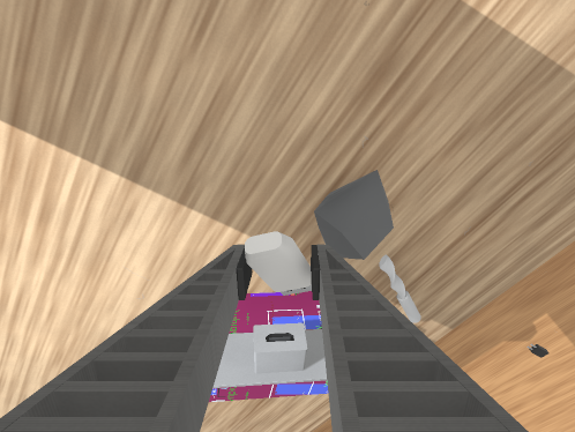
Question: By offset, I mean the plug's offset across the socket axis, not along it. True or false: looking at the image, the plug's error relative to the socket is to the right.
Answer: True
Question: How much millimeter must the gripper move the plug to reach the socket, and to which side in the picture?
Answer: 7 mm to the left
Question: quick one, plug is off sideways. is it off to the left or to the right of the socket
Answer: to the right
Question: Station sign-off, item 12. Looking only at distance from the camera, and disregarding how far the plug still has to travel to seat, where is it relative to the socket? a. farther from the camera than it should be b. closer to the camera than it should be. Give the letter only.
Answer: b
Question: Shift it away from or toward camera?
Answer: Away
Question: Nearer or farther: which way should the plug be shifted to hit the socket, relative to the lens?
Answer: Farther
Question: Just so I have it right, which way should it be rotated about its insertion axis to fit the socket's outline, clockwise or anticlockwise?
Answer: Anticlockwise
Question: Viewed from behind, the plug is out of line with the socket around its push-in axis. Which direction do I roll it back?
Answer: Counterclockwise
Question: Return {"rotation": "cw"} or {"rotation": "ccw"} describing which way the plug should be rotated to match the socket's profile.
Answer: {"rotation": "ccw"}
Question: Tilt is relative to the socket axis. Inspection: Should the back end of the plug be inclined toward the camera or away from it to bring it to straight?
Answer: The back end should be inclined 22° away from the camera.
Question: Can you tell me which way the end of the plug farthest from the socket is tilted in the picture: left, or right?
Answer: Left
